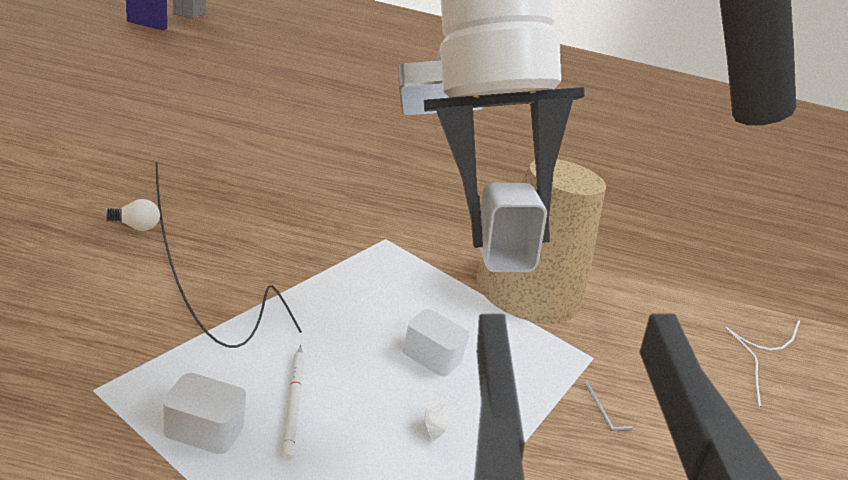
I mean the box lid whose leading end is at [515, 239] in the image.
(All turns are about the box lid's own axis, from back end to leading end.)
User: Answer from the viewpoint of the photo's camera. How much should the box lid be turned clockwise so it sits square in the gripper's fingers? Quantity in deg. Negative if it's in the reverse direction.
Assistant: -7
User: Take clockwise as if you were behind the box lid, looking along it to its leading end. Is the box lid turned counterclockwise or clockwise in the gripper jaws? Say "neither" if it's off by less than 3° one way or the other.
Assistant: counterclockwise
